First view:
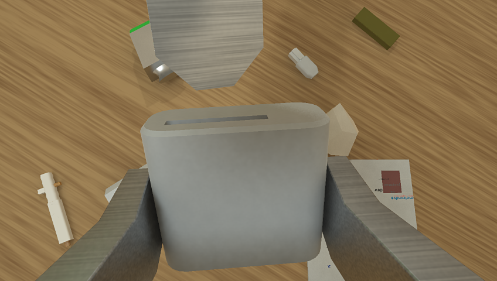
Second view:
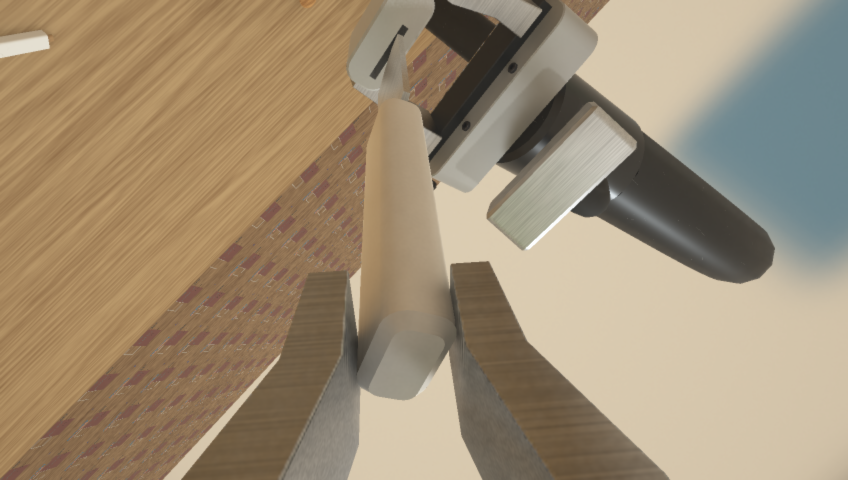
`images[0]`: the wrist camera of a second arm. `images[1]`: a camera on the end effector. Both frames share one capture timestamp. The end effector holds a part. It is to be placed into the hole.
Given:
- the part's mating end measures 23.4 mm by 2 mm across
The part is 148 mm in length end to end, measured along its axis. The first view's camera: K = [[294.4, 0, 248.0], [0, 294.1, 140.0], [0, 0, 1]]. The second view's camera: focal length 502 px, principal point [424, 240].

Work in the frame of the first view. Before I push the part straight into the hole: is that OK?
No. Twist the part 15 degrees clockwise, as seen from its rear end. Then slide it straight in.
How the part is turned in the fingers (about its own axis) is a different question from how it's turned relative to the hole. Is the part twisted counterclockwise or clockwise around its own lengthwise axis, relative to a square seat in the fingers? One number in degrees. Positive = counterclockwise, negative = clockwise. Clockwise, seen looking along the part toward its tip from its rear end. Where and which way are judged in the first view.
-22
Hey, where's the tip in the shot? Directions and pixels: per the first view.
[214, 87]
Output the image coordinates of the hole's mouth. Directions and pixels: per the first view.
[216, 119]
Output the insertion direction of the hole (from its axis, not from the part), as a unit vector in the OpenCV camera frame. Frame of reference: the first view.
[0.04, 0.92, 0.40]
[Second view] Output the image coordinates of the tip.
[389, 58]
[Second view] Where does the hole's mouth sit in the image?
[388, 52]
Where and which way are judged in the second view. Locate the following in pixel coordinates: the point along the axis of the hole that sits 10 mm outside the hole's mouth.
[389, 60]
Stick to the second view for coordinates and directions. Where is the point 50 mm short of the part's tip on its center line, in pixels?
[392, 110]
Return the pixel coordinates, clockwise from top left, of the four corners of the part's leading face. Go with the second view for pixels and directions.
[392, 47], [394, 48], [387, 69], [385, 69]
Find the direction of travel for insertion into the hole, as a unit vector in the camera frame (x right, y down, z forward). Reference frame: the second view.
[-0.08, -0.60, 0.80]
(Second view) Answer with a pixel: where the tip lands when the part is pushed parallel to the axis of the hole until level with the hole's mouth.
[389, 52]
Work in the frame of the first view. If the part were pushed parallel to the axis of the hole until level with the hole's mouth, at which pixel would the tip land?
[217, 120]
